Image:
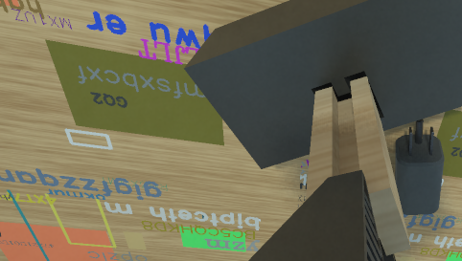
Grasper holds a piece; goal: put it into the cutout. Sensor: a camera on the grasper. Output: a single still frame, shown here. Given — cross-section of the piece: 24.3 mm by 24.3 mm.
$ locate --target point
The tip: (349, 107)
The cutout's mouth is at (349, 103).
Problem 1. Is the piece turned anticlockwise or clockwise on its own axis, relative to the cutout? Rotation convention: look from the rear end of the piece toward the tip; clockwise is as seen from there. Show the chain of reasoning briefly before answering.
Across its tip, its midline runs from (324, 115) to (374, 100)
Matched to the cutout, that would run from (325, 116) to (373, 98)
So it's rolled about 5° clockwise
Answer: Clockwise
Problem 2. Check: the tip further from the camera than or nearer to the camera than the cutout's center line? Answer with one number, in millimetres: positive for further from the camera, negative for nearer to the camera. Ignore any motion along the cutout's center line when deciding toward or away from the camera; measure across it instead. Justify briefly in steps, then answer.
Tip at (349, 107), cutout at (349, 103)
Gap along the axis ≈ 4.5 mm
Pushed straight in, it lands at (349, 102)
Its miss has a component of 0.9 px nearer to the camera
Scale that way ≈ 1.82 px/mm
Offset = 0.9 / 1.82 = 0.5 mm
Answer: -0.5
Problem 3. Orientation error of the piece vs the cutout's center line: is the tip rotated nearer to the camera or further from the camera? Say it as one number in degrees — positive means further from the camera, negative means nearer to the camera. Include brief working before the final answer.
If it were straight, the piece would be seen about 31° from end-on
It's seen about 24° from end-on
Its rear end leans 31 - 24 = 7° nearer to the camera, so its tip points further from the camera
Answer: +7
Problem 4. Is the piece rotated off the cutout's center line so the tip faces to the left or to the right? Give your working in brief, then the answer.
Tip at (349, 107)
50 mm back along its center line: (354, 163)
If it were straight, that would be at (344, 177)
The difference has a component of 8.8 px to the right
At about 2.73 px/mm, that's 8.8 / 2.73 = 3.2 mm
Its rear end leans asin(3.2 / 50) = 4° that way, so its tip points to the left
Answer: Left
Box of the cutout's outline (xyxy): [313, 72, 382, 131]
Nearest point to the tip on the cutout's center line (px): (348, 108)
